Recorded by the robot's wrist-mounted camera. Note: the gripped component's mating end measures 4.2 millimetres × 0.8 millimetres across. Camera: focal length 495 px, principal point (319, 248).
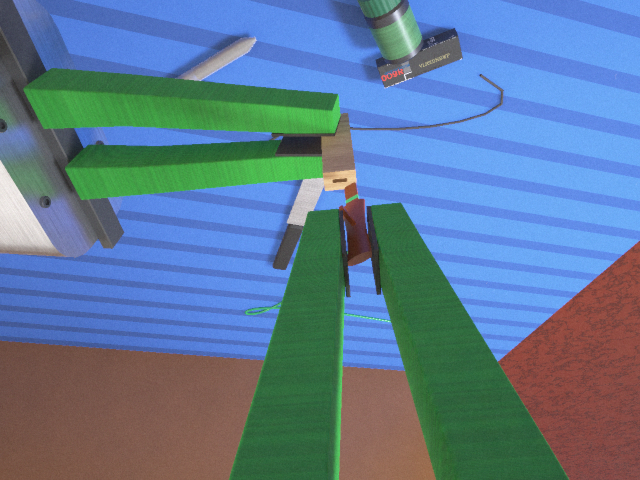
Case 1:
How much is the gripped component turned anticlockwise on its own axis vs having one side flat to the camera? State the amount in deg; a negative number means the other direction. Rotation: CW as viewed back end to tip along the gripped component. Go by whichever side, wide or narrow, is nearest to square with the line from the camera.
24
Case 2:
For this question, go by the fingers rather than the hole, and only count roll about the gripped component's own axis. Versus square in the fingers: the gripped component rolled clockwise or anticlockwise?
Anticlockwise
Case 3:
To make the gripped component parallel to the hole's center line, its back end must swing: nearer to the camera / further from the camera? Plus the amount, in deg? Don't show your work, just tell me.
1° further
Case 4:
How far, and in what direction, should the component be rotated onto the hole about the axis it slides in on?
27 degrees clockwise
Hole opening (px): (340, 180)
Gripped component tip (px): (350, 185)
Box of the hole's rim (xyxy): [332, 177, 347, 183]
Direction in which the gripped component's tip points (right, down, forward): [-0.03, -0.65, 0.76]
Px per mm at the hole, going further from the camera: 2.6
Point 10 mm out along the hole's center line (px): (341, 198)
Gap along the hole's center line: 3.0 mm
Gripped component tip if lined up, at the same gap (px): (340, 185)
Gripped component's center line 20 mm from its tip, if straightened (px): (354, 225)
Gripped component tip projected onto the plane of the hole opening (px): (349, 179)
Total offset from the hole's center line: 3.1 mm
